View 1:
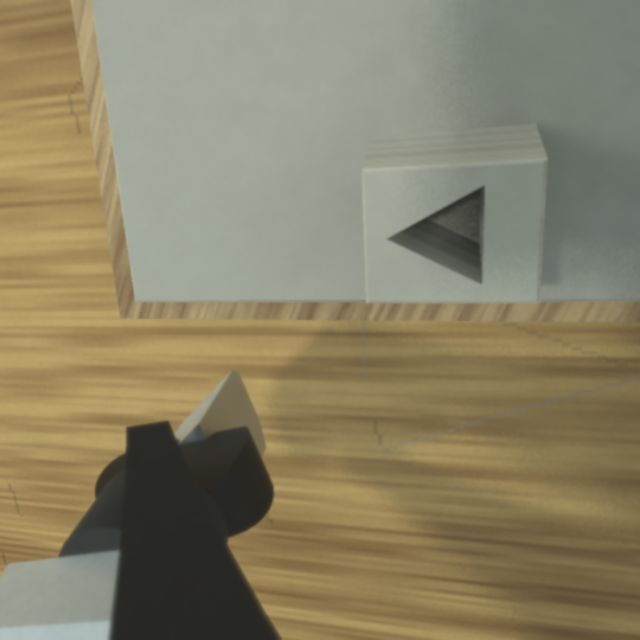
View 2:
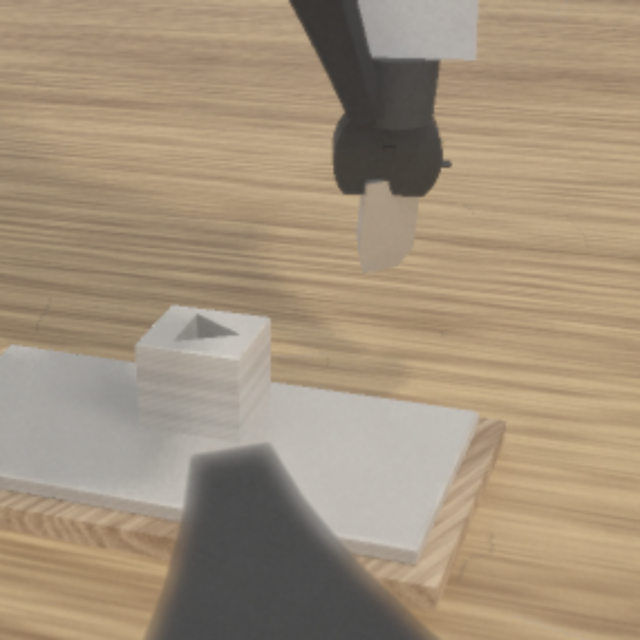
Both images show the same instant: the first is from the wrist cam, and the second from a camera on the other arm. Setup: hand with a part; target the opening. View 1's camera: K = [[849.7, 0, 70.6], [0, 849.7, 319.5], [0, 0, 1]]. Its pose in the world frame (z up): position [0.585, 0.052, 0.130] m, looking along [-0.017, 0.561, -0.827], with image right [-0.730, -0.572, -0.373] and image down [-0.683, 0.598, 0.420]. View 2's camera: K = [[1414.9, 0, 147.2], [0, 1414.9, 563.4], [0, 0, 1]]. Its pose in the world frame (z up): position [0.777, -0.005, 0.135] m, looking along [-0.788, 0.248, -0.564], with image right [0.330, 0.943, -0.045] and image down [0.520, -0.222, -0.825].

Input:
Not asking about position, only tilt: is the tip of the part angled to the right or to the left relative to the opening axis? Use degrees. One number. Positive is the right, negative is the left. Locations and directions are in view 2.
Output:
-3
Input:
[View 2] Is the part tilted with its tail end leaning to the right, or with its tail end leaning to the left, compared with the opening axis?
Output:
Right
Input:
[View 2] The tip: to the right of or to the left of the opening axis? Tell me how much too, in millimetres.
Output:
30.6 mm right
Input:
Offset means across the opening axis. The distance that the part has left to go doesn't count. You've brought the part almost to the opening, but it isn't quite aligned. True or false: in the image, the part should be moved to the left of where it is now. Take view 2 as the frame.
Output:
True
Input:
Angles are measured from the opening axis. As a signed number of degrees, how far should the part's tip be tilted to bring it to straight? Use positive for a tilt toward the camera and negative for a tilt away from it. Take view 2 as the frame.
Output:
+2°
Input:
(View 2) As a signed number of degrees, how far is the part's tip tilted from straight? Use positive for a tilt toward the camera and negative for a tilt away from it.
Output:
-2°
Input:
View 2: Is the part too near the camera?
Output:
No
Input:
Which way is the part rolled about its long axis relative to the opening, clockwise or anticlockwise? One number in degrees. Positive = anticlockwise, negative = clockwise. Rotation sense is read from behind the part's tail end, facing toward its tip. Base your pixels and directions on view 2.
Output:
+18
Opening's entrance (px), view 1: [450, 237]
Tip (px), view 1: [234, 399]
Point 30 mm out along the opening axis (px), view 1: [449, 350]
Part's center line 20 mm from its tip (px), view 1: [185, 482]
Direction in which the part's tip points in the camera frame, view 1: [0.43, -0.40, 0.81]
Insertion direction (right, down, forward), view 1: [0.37, -0.42, 0.83]
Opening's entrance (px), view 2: [203, 329]
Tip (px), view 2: [374, 265]
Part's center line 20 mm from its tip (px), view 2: [385, 158]
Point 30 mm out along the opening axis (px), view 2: [199, 166]
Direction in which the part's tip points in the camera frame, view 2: [0.00, 0.80, 0.60]
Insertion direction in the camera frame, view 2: [0.05, 0.82, 0.56]
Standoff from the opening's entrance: 7.6 mm
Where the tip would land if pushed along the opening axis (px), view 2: [372, 304]
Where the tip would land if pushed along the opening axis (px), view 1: [246, 372]
